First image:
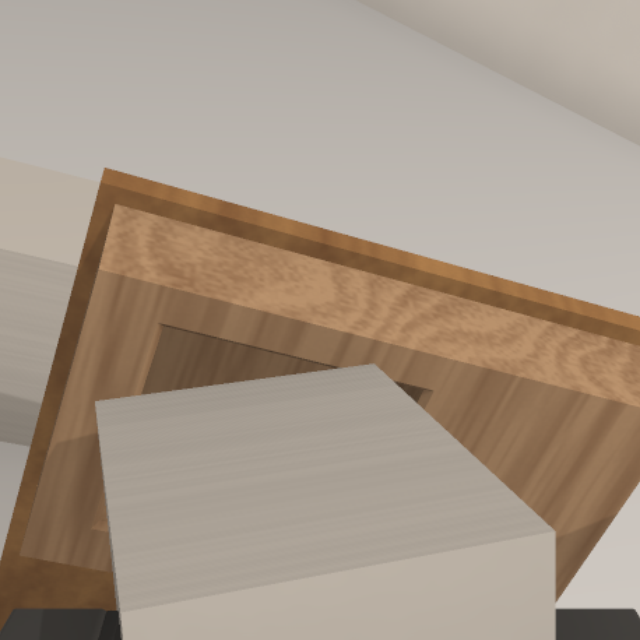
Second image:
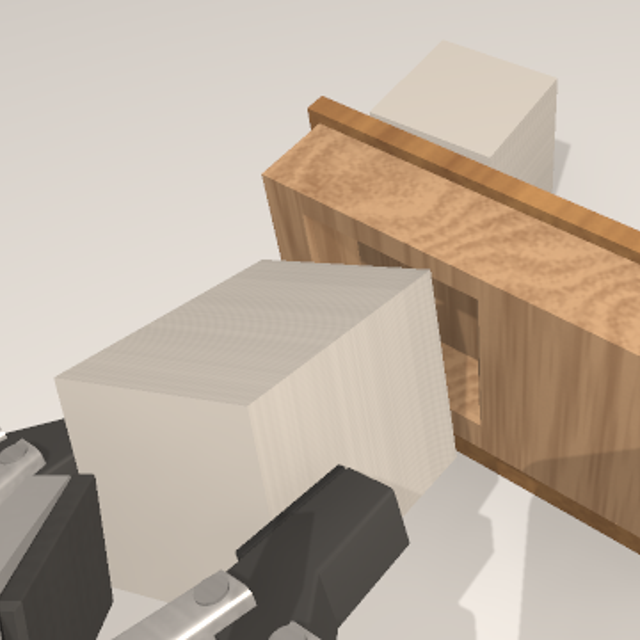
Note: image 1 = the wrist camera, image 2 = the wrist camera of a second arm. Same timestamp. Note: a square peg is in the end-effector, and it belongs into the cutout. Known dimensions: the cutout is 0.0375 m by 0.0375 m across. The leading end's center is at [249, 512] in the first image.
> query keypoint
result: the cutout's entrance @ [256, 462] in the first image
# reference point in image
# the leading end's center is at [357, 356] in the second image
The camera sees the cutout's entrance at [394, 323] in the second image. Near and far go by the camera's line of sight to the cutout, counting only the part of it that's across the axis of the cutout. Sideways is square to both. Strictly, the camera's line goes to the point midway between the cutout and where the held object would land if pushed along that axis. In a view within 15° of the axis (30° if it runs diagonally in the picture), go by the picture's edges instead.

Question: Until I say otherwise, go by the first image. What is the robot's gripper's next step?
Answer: Tilt the square peg's back end 11.0 deg left and 20.7 deg to the far side, pivoting on its leading end. Turn it 19.3 deg clockwise, as seen from its back end. Shift the square peg 1 mm right. Then slide it straight in.

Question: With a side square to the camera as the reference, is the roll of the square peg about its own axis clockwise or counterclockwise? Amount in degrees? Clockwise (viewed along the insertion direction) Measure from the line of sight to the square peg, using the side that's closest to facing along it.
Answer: clockwise, 17.7 deg

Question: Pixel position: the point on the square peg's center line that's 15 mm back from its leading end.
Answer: [272, 565]

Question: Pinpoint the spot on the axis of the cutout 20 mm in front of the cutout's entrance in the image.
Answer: [256, 571]

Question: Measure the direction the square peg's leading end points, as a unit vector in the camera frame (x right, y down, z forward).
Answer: [-0.26, -0.19, 0.95]

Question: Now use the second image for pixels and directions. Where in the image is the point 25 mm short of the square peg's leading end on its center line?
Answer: [278, 419]

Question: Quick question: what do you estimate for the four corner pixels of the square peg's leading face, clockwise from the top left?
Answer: [262, 259], [430, 269], [456, 456], [295, 431]

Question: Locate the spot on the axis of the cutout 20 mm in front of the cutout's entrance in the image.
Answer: [330, 395]

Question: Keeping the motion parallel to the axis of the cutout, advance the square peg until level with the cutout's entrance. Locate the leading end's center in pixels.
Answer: [390, 320]

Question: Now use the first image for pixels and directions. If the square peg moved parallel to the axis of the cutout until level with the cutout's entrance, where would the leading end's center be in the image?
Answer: [249, 459]

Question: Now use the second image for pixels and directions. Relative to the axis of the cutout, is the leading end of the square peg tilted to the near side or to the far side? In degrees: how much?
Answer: far side, 22.5 deg

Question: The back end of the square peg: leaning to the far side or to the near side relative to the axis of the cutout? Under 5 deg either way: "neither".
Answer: near side
